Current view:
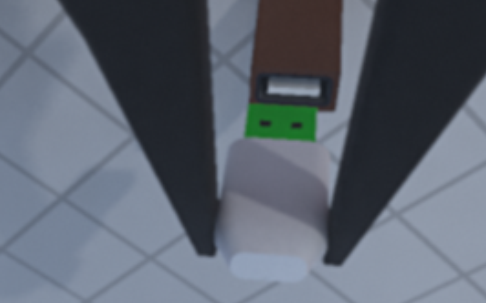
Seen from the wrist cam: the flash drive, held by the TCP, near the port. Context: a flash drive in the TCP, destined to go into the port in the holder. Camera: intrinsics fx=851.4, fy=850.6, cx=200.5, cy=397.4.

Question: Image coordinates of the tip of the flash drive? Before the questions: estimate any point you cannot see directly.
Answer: (281, 116)
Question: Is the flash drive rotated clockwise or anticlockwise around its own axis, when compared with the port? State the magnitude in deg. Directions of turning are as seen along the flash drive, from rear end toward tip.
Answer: 0°
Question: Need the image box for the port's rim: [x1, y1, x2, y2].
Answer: [259, 76, 329, 103]
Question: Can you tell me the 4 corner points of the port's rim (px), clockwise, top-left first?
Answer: (260, 76), (329, 80), (326, 103), (259, 99)
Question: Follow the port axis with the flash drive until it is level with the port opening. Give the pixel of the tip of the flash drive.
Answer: (285, 66)
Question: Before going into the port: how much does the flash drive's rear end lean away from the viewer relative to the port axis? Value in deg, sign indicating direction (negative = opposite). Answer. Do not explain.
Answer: -5
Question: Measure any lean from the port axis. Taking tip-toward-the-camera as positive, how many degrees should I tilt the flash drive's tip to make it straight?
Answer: 5 degrees
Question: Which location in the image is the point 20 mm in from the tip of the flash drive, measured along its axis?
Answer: (275, 189)
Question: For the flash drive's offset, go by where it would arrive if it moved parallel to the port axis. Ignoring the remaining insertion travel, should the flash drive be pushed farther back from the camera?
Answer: Yes.
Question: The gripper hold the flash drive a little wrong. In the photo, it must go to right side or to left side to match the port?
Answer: Right side
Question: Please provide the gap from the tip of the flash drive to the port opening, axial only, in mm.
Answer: 13.6
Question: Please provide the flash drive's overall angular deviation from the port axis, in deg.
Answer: 5
